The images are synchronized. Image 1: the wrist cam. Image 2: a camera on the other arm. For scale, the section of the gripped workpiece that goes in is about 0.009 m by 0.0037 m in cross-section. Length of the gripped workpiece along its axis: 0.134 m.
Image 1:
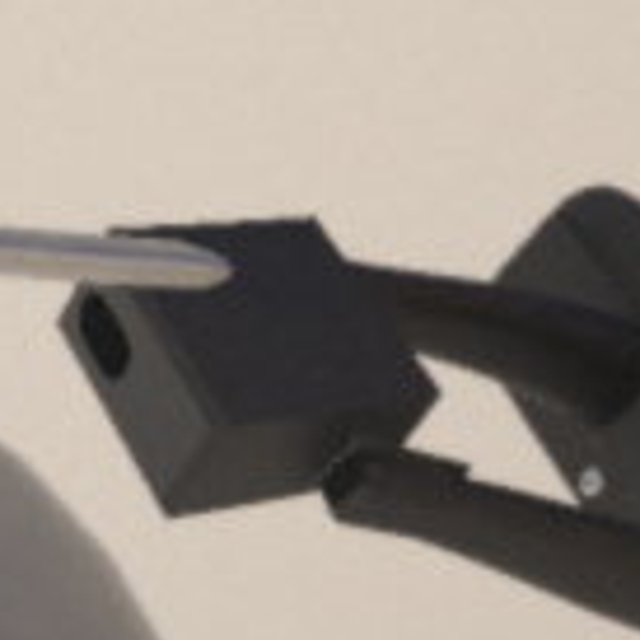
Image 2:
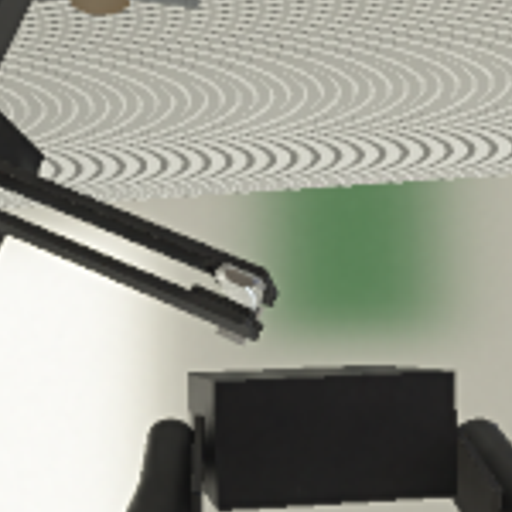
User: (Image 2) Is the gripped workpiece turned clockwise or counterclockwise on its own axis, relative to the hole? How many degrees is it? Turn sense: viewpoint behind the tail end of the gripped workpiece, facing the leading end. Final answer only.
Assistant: 27° counterclockwise

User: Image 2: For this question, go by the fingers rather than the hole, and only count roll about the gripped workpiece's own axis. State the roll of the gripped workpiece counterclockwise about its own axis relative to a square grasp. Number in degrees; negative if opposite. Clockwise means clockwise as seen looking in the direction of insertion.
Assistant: 0

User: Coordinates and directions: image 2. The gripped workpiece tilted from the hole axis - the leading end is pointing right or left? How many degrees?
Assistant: 10° left

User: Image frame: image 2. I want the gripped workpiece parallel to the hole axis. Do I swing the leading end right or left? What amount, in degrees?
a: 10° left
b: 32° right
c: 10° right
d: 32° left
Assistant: c

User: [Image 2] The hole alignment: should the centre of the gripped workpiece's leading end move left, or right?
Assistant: right

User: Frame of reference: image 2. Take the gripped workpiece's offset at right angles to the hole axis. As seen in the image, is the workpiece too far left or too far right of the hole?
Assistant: Too far left

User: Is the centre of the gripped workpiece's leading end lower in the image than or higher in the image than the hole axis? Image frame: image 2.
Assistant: higher

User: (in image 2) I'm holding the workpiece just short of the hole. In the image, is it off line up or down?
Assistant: up
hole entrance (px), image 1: (103, 336)
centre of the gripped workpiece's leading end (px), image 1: (218, 266)
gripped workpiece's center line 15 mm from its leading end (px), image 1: (96, 258)
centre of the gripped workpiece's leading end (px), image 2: (239, 279)
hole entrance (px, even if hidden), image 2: (320, 419)
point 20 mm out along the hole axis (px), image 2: (295, 410)
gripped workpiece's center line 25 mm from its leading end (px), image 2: (241, 287)
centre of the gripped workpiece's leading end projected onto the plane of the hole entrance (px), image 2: (243, 277)
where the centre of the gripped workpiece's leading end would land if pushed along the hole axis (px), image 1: (242, 265)

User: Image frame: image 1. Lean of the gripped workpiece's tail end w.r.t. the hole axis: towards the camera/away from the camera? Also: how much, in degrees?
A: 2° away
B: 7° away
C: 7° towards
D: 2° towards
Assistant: B

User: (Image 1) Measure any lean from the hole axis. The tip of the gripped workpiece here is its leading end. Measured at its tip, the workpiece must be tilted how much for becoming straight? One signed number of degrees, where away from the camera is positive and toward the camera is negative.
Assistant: +7°
